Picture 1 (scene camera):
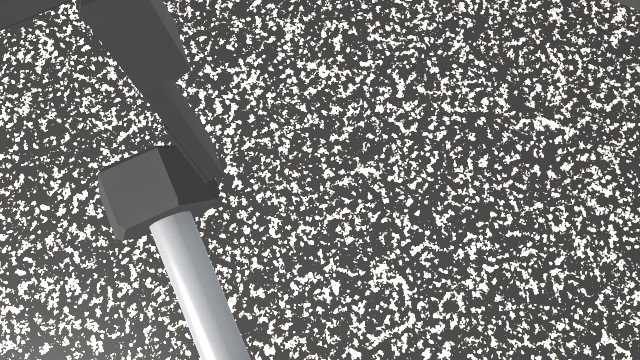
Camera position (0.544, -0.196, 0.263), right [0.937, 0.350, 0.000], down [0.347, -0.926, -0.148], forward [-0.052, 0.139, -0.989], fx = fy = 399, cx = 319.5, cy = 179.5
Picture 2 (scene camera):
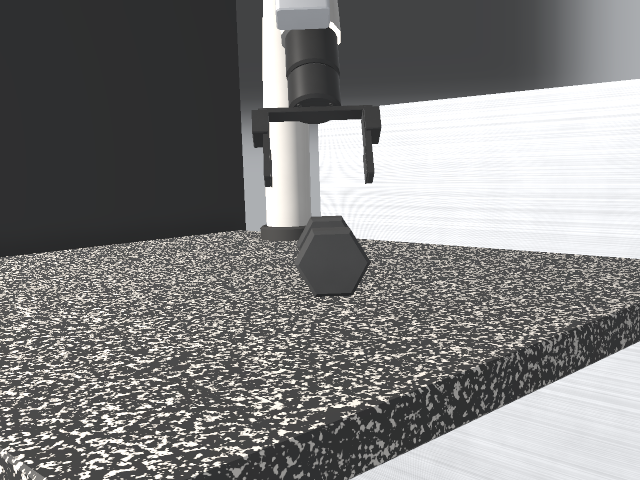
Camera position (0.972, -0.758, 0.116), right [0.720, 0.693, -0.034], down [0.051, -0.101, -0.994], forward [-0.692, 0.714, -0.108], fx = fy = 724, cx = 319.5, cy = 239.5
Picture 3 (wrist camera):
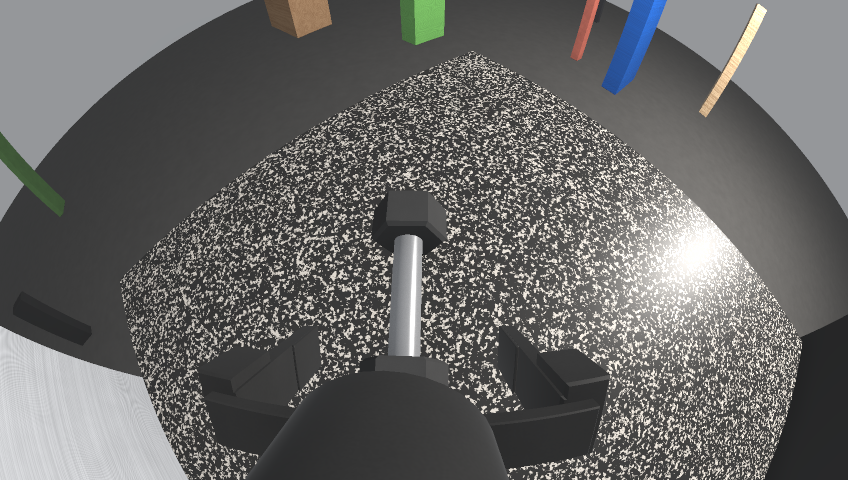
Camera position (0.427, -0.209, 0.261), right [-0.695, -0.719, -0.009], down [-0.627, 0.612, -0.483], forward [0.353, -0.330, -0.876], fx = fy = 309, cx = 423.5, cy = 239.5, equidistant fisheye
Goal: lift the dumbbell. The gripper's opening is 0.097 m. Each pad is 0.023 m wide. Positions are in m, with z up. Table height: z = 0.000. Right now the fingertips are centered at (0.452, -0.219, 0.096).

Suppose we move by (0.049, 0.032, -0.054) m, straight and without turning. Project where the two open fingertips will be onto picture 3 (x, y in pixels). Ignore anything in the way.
(275, 335) and (400, 341)

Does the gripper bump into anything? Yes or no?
Yes

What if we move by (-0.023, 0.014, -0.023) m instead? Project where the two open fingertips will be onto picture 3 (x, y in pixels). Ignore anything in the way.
(337, 394) and (501, 394)

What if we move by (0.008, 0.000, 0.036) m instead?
(284, 318) and (502, 319)

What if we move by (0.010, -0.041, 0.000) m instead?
(363, 286) and (529, 283)

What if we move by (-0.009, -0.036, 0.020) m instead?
(372, 305) and (562, 299)

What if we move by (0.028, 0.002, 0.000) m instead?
(290, 311) and (459, 314)

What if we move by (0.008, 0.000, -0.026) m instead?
(324, 342) and (479, 343)

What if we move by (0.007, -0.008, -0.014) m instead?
(330, 331) and (493, 331)

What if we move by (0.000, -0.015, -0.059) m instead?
(361, 345) and (494, 344)
